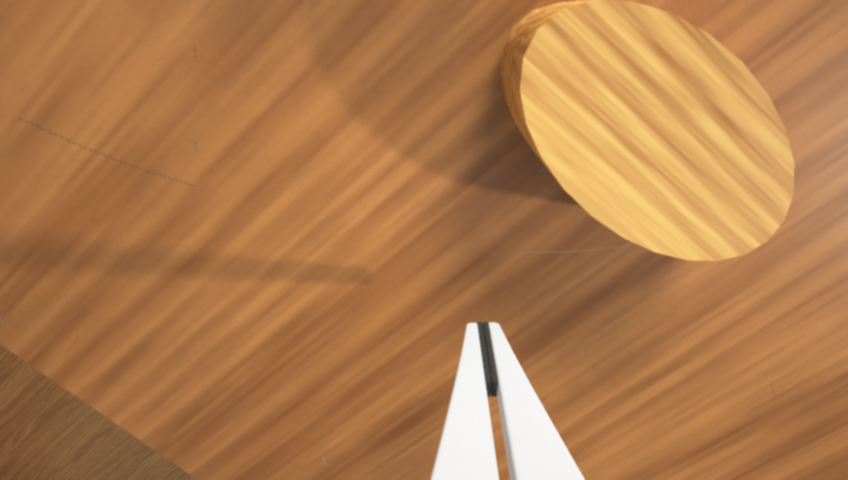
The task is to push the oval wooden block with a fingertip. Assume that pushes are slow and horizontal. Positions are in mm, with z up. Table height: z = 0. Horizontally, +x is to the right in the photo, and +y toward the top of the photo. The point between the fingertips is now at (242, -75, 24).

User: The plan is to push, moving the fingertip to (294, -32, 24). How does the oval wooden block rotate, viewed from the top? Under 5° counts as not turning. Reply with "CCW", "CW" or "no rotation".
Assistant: CCW

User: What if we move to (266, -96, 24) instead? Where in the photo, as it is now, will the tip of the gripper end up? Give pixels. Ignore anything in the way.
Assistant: (552, 385)

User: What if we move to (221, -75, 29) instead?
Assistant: (414, 339)

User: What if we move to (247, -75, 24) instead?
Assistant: (497, 328)

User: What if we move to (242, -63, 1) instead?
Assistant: (476, 262)

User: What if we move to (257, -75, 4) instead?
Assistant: (519, 296)
